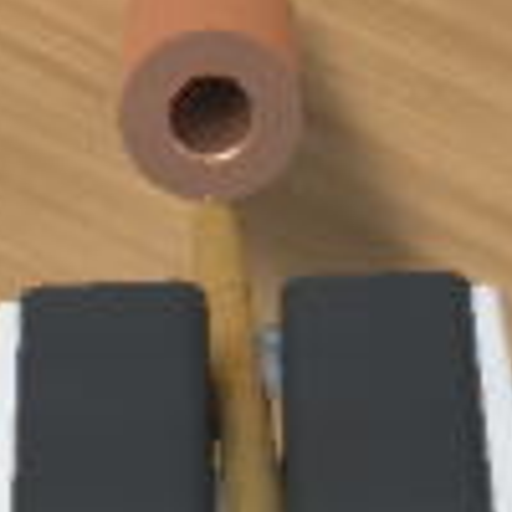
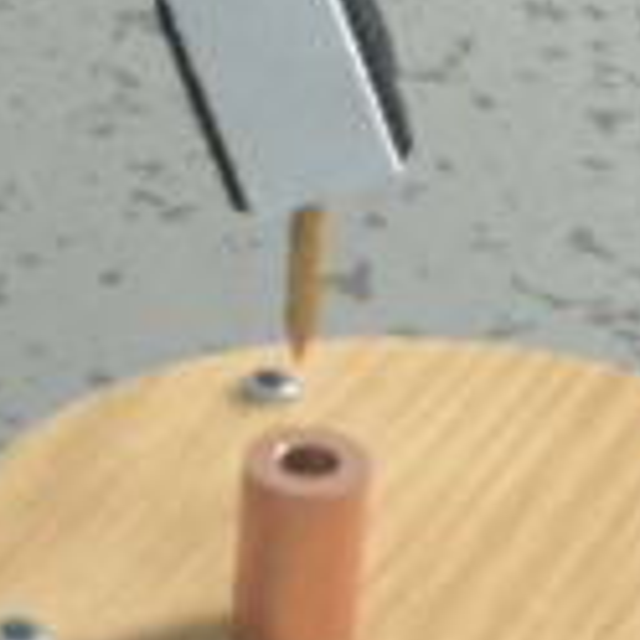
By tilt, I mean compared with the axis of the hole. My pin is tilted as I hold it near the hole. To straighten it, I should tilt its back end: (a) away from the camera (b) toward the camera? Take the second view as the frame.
a

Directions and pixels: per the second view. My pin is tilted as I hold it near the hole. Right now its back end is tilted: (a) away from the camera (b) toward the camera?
b

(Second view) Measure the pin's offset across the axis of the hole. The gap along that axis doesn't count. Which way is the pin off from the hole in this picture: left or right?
left

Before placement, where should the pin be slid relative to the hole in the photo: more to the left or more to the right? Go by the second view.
It should be slid more to the right.

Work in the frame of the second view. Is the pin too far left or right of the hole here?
left
